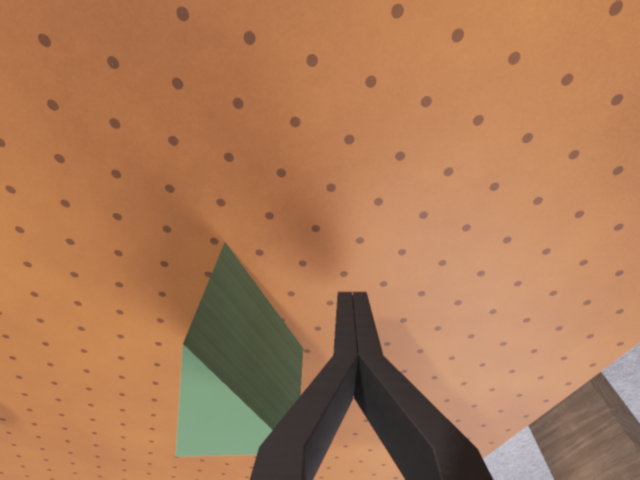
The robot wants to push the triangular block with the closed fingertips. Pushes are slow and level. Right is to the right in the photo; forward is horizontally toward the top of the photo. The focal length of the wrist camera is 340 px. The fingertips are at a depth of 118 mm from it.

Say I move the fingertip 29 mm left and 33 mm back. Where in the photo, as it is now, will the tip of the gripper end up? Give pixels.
(273, 370)

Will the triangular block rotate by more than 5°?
Yes
